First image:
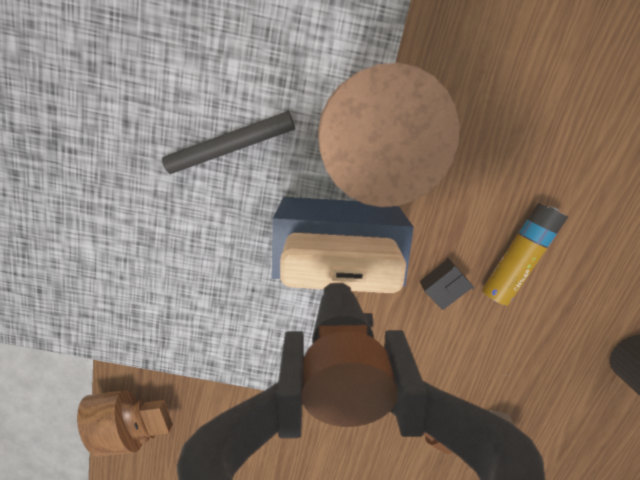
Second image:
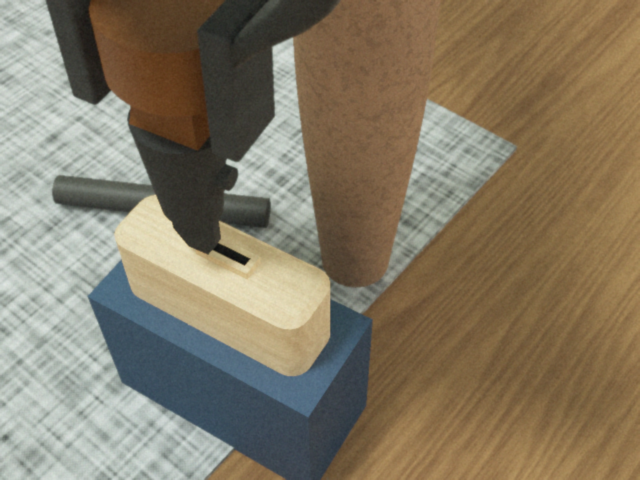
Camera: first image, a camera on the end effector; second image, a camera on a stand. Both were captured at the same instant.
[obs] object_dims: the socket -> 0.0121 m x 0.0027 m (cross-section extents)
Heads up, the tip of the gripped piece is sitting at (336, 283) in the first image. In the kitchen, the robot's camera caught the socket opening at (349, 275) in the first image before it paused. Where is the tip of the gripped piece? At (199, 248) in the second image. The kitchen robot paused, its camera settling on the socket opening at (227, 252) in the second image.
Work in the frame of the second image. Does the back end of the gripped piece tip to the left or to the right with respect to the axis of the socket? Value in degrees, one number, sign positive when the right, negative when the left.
+1
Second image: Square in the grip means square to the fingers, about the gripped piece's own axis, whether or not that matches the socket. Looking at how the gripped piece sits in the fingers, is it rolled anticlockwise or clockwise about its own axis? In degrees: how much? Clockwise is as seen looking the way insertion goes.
Anticlockwise, 1 deg
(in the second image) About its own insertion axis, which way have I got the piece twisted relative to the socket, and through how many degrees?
Counterclockwise, through 5 degrees.
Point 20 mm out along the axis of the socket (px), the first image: (352, 296)
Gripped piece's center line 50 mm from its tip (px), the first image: (344, 350)
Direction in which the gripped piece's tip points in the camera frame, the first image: [-0.01, -0.33, 0.95]
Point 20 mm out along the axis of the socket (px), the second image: (219, 199)
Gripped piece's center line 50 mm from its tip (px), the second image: (174, 97)
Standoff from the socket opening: 1.7 mm
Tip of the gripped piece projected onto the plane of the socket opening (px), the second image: (200, 253)
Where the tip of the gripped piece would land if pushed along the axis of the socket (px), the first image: (336, 282)
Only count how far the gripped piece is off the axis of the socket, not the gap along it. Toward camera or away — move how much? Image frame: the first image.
2.6 mm toward the camera.
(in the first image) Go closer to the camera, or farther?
Closer.
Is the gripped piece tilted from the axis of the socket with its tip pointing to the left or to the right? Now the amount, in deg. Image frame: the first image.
Left, 1 deg
